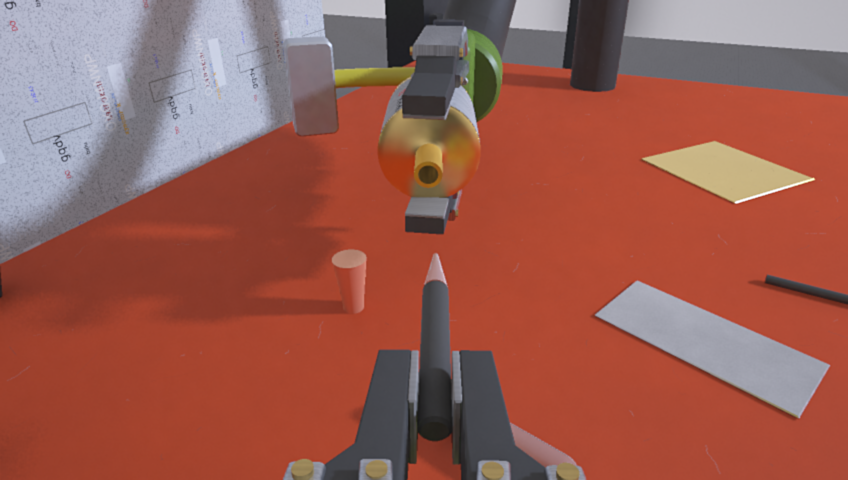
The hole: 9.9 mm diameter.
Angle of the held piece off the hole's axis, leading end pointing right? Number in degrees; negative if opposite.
0
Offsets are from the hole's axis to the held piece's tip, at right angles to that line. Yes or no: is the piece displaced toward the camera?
No
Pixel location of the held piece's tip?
(435, 255)
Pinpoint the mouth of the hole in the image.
(428, 174)
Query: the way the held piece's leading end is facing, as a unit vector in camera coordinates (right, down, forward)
[0.02, -0.50, 0.87]
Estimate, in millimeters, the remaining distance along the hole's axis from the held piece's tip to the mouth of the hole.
65 mm
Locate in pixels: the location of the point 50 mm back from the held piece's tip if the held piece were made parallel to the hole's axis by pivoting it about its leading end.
(435, 337)
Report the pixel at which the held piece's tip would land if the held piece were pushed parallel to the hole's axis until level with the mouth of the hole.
(436, 187)
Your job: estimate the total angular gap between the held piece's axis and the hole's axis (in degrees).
0°
